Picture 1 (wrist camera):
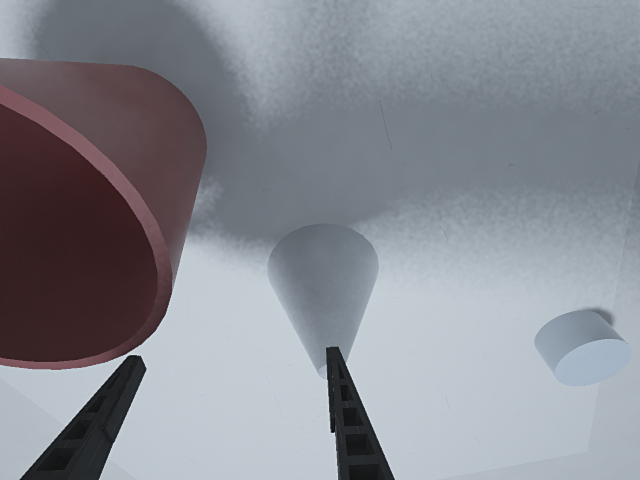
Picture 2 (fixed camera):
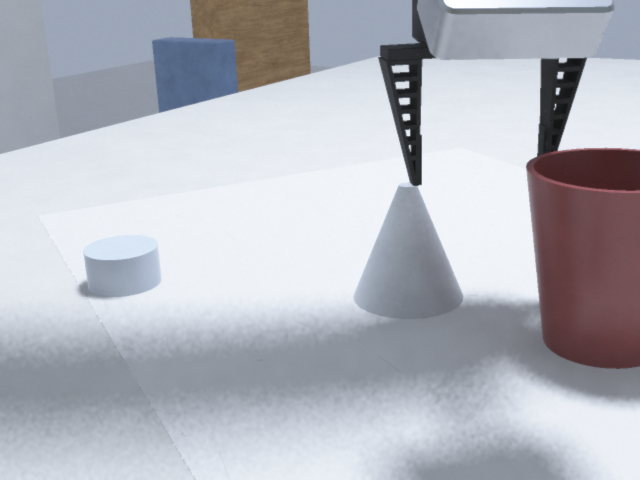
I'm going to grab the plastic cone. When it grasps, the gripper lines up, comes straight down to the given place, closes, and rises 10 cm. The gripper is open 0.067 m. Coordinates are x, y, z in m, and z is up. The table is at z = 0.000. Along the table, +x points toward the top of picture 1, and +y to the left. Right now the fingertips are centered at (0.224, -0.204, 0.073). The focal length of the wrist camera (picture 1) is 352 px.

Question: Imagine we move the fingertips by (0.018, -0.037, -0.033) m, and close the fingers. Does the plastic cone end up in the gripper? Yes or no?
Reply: No

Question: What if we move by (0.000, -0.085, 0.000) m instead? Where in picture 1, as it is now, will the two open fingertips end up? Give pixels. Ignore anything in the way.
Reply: (373, 354) and (549, 347)

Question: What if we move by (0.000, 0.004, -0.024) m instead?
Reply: (157, 315) and (314, 308)

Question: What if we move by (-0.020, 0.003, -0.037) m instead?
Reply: (178, 325) and (315, 319)

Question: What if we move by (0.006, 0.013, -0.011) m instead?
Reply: (115, 329) and (290, 322)

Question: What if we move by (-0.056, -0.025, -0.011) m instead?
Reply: (236, 416) and (374, 409)

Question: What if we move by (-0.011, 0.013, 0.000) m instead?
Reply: (117, 382) and (291, 374)

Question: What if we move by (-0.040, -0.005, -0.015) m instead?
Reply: (191, 391) and (335, 384)

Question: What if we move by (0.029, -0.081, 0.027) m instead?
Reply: (384, 367) and (631, 356)
